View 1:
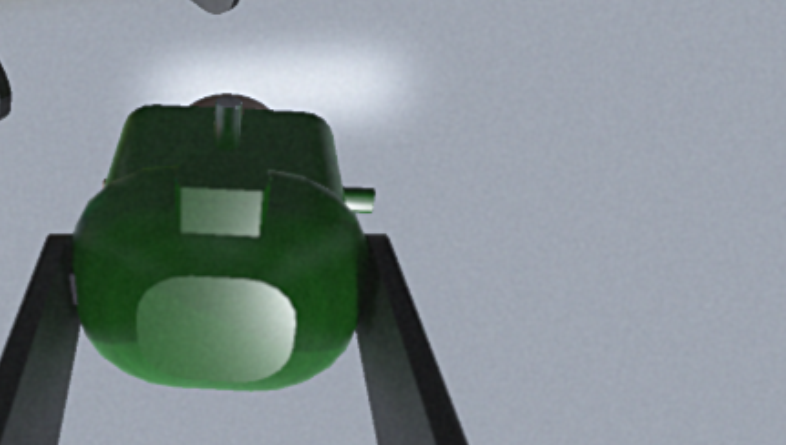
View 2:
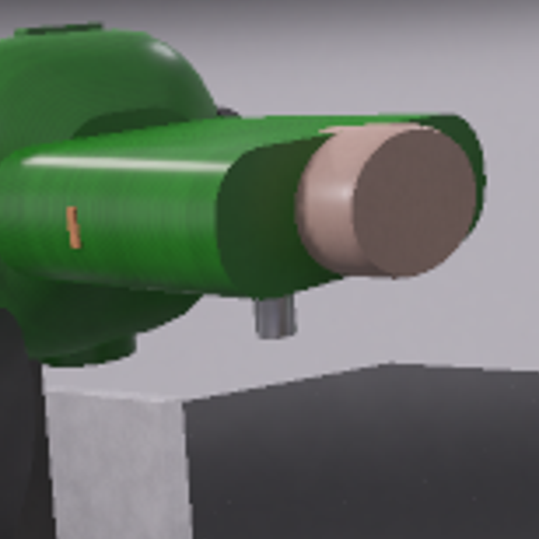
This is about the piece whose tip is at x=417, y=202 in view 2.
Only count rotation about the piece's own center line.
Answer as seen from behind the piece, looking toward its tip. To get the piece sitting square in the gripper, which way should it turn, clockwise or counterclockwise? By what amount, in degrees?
counterclockwise, 1.9°
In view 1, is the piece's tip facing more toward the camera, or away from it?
away
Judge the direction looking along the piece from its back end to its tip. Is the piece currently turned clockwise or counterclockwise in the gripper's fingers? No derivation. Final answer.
clockwise
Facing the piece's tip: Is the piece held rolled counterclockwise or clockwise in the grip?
counterclockwise
